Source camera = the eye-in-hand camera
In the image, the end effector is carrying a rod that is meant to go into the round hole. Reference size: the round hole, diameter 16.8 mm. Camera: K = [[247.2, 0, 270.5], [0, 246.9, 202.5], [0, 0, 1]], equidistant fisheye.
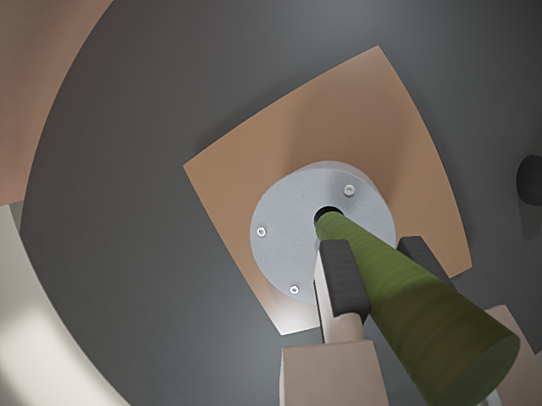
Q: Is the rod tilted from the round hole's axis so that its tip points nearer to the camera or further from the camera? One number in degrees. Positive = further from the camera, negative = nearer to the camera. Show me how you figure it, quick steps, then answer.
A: Tip at (332, 228)
50 mm back along its center line: (372, 267)
If it were straight, that would be at (318, 283)
The difference has a component of 23.6 px nearer to the camera
At about 2.99 px/mm, that's 23.6 / 2.99 = 7.9 mm
Its rear end leans asin(7.9 / 50) = 9° that way, so its tip points further from the camera
Final answer: 9
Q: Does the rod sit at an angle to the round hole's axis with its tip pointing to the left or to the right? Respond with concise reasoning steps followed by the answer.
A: Tip at (332, 228)
50 mm back along its center line: (372, 267)
If it were straight, that would be at (318, 283)
The difference has a component of 47.0 px to the right
At about 3.36 px/mm, that's 47.0 / 3.36 = 14.0 mm
Its rear end leans asin(14.0 / 50) = 16° that way, so its tip points to the left
Final answer: left
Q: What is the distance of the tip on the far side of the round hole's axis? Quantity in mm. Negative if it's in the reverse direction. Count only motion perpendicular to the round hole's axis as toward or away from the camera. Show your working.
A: Tip at (332, 228), round hole at (329, 221)
Gap along the axis ≈ 10.3 mm
Pushed straight in, it lands at (333, 221)
Its miss has a component of 0.8 px nearer to the camera
Scale that way ≈ 1.84 px/mm
Offset = 0.8 / 1.84 = 0.4 mm
Final answer: -0.4
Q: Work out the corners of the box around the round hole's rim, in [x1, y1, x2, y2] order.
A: [313, 206, 345, 236]
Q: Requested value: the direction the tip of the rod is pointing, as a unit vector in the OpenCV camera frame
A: [0.00, -0.13, 0.99]
